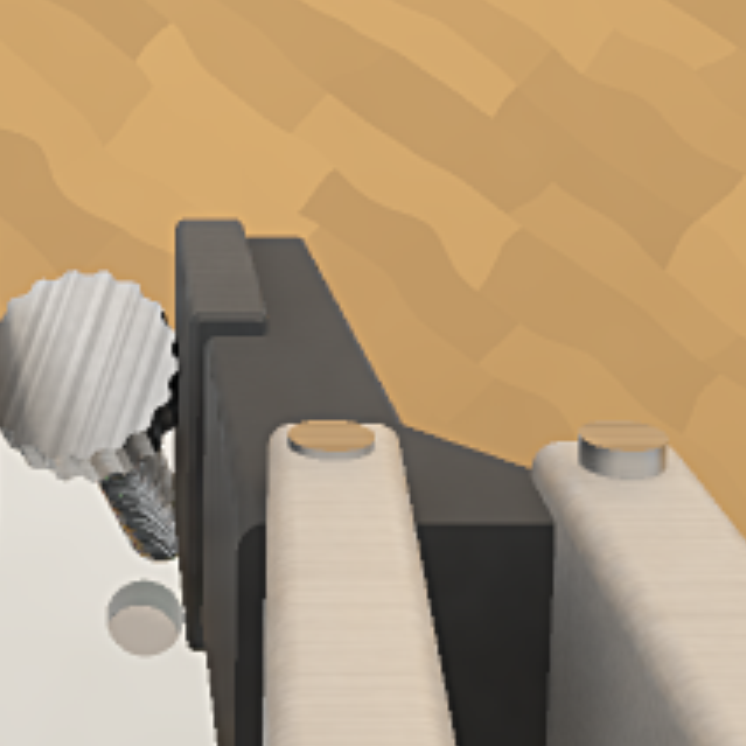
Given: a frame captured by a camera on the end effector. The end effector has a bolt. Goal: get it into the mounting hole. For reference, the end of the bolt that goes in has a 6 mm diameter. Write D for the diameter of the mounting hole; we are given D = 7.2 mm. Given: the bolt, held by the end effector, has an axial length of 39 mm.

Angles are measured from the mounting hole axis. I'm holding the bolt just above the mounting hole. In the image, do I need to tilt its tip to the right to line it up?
No

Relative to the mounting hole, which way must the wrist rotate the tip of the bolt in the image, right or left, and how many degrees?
Left, 11 degrees

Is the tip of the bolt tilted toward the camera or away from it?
away

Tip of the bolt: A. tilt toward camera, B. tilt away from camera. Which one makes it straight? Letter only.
A

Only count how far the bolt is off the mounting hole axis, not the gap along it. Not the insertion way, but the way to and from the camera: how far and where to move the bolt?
2.0 mm closer to the camera

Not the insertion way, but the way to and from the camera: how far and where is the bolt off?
2.0 mm too far from the camera

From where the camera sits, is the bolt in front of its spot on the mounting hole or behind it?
behind
